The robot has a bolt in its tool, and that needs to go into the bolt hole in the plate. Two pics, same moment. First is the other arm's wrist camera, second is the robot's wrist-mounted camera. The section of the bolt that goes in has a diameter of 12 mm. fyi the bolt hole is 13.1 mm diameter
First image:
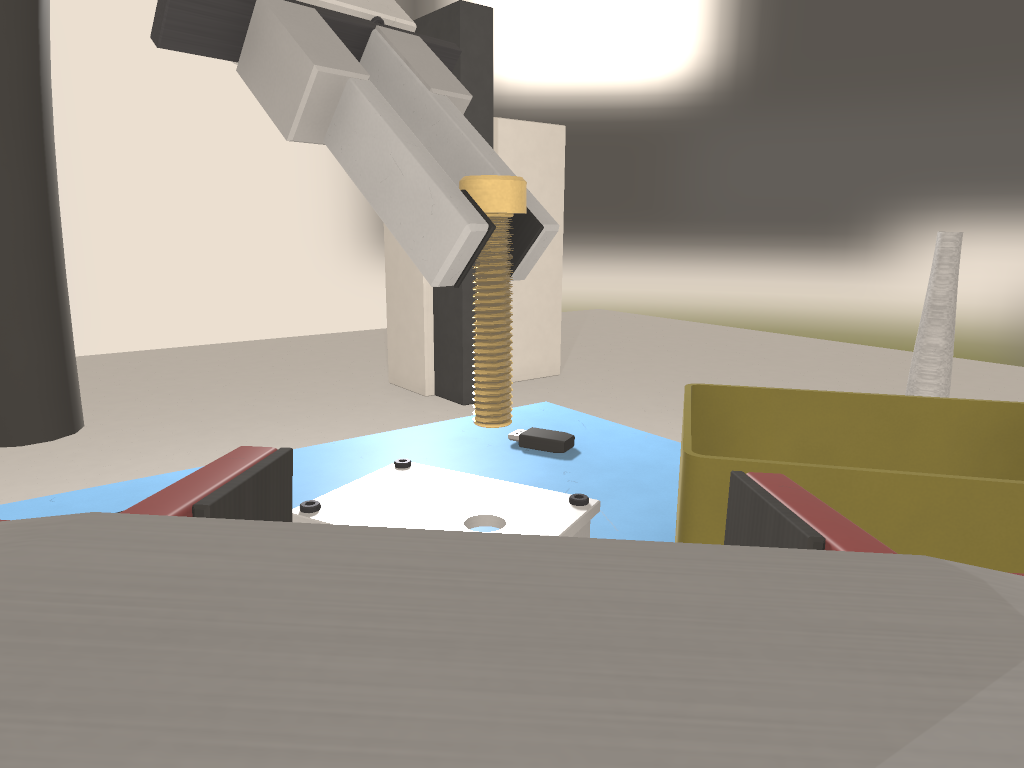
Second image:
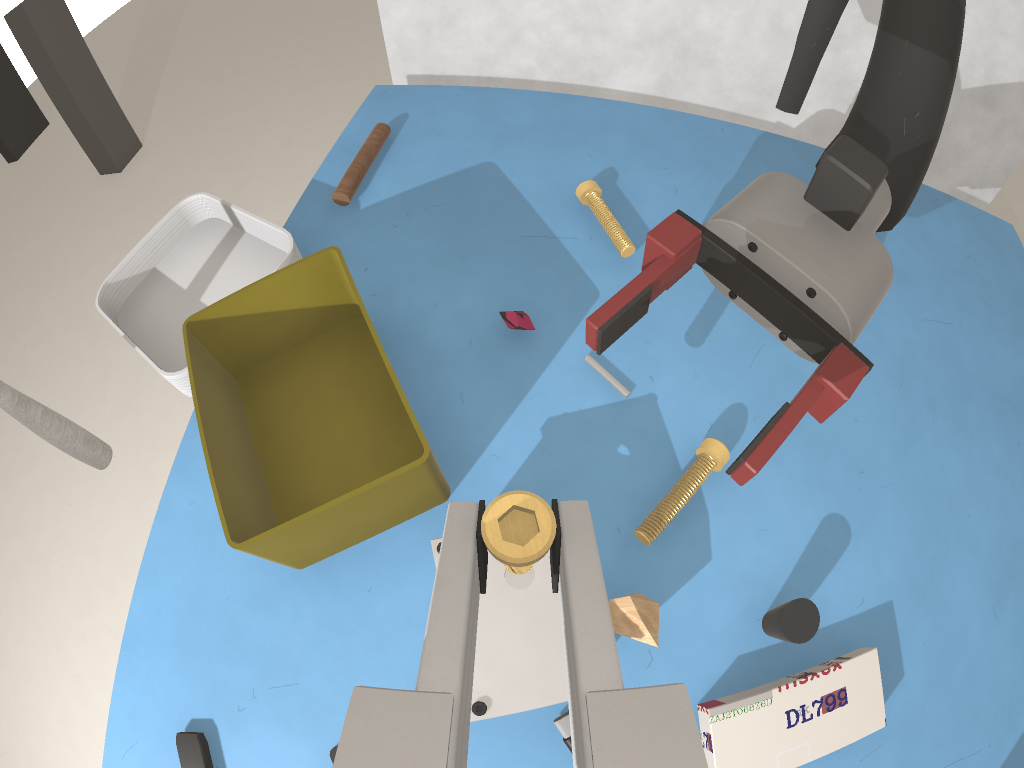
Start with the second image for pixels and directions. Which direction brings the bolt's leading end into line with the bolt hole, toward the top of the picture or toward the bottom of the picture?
Down
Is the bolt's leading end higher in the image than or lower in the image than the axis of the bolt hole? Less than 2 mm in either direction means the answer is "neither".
Higher
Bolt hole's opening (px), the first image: [485, 523]
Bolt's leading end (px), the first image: [492, 422]
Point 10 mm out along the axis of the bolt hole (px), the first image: [485, 492]
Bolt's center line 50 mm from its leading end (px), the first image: [492, 251]
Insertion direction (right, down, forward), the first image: [-0.01, 0.98, 0.22]
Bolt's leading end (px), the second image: [518, 559]
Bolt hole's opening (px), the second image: [519, 575]
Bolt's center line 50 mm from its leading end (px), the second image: [518, 538]
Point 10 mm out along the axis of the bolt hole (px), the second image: [519, 572]
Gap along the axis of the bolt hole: 32.7 mm
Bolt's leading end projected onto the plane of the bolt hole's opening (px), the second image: [519, 568]
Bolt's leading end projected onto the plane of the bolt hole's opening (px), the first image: [492, 525]
